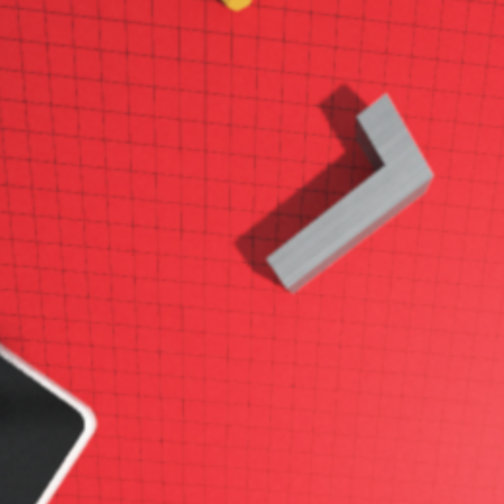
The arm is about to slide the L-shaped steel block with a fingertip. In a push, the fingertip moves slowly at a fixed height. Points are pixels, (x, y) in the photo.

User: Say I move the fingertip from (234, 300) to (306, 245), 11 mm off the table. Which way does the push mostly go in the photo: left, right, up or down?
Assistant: right

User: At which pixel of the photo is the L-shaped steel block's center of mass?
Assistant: (356, 207)

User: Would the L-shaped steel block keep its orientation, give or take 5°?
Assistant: Yes
